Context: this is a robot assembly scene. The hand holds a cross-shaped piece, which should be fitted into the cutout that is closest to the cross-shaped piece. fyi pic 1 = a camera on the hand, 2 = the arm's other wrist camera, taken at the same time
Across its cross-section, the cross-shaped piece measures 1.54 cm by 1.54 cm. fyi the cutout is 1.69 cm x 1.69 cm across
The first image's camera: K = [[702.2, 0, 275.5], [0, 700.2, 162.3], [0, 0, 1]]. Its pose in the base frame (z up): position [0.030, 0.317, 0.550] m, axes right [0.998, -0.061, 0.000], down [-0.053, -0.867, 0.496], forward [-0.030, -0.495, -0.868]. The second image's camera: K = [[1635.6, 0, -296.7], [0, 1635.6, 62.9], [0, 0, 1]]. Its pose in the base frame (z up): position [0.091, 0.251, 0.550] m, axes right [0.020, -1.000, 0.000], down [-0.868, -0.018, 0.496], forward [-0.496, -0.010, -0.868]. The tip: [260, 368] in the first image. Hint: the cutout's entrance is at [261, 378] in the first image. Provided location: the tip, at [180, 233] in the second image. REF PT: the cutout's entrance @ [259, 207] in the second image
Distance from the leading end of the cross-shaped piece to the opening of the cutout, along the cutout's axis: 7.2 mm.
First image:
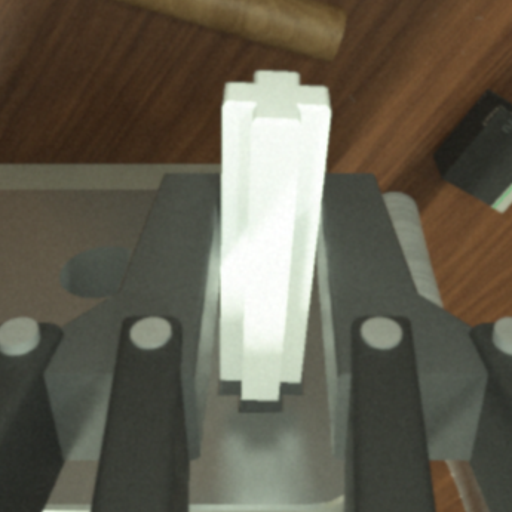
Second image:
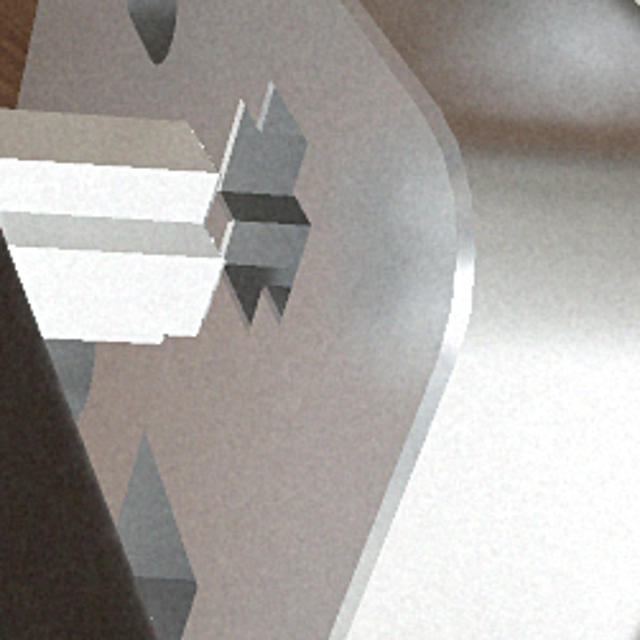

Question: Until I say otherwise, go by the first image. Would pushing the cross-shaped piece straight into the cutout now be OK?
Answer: Not yet. Swing the cross-shaped piece's tail end 3° left and 5° to the far side, pivoting on its tip. Move the cross-shaped piece 4.3 mm to the far side. Then slide it straight in.
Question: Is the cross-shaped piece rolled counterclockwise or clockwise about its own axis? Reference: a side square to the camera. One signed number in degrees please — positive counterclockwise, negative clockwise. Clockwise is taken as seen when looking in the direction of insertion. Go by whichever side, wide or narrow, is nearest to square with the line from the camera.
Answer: 2
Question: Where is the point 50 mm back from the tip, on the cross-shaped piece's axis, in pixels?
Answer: [273, 158]
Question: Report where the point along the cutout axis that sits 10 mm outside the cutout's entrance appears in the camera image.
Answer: [260, 342]
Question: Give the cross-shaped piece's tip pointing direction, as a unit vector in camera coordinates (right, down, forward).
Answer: [-0.05, 0.82, 0.57]
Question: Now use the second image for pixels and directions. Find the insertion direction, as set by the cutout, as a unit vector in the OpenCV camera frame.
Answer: [1.00, 0.07, 0.04]
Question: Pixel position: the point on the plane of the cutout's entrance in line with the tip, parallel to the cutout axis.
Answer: [276, 240]
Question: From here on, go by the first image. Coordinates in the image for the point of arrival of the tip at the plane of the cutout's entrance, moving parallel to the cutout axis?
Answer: [260, 394]
